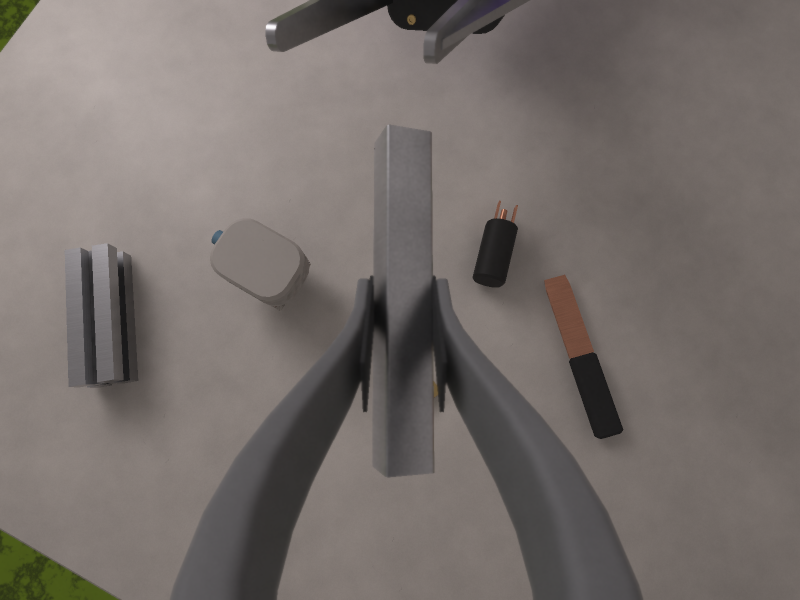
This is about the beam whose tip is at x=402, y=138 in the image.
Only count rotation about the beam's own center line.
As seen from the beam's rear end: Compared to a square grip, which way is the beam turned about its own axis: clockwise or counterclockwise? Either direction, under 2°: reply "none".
clockwise
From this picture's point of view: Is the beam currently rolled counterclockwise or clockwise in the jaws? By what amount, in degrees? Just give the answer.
clockwise, 20°
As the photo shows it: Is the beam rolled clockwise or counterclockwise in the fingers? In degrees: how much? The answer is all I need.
clockwise, 20°
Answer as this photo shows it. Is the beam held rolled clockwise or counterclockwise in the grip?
clockwise
